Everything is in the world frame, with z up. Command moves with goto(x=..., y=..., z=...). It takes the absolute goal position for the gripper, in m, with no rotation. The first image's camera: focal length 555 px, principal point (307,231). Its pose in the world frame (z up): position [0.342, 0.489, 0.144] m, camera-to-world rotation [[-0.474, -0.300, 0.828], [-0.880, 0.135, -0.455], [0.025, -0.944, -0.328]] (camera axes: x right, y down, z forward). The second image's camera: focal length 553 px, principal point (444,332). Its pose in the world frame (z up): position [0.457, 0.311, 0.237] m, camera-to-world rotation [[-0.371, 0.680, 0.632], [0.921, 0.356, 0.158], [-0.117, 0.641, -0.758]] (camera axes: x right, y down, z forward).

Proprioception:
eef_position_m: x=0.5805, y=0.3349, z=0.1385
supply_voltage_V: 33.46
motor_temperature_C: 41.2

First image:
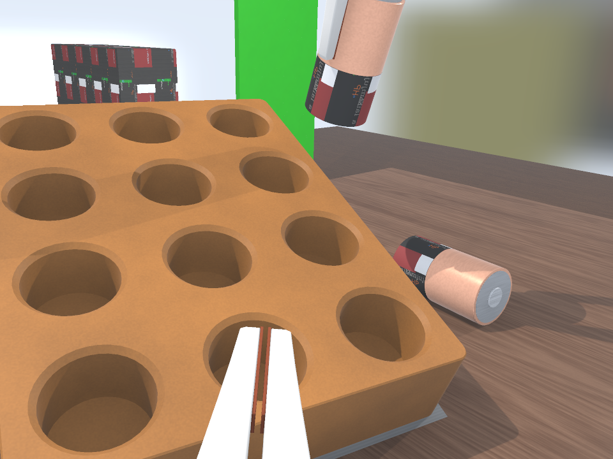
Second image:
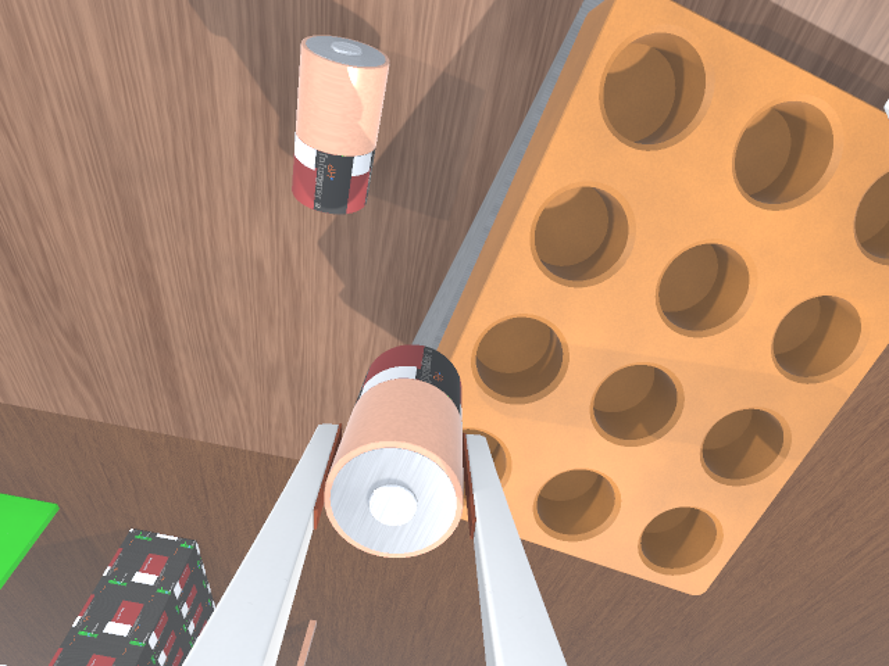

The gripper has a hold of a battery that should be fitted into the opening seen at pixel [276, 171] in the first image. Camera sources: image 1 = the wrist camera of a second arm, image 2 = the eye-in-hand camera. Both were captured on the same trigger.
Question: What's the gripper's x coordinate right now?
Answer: 0.5805

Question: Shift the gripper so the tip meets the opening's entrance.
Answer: goto(x=0.5740, y=0.3715, z=0.1116)

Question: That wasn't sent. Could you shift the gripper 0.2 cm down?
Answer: goto(x=0.5805, y=0.3349, z=0.1365)
